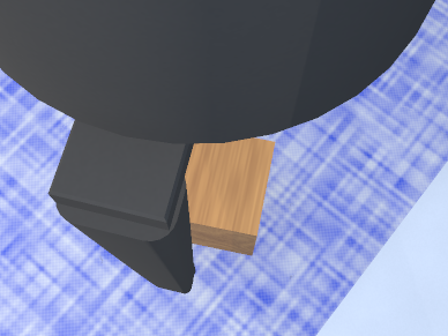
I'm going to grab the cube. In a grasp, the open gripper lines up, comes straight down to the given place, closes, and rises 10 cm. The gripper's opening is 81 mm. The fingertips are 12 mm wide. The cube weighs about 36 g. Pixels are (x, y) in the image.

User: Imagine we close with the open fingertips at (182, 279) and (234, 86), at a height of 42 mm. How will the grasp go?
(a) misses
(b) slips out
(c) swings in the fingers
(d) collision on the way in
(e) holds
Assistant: a
